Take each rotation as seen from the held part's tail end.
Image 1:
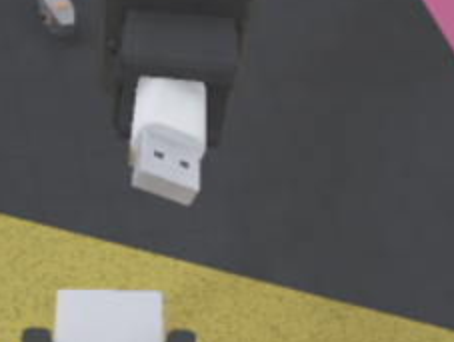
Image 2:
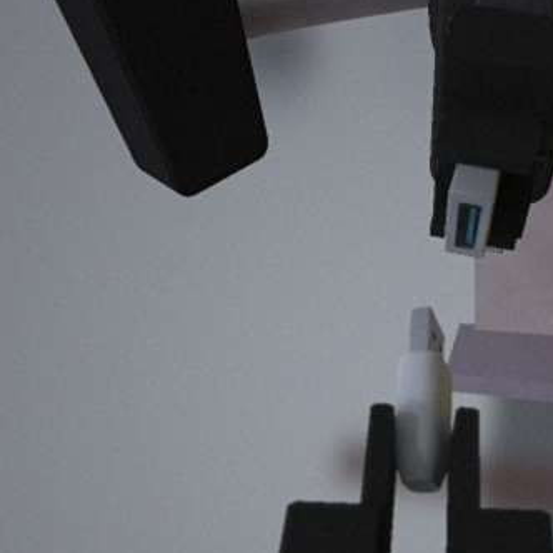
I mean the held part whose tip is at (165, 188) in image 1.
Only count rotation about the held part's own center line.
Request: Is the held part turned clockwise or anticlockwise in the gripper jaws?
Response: anticlockwise
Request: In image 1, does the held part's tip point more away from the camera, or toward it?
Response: toward
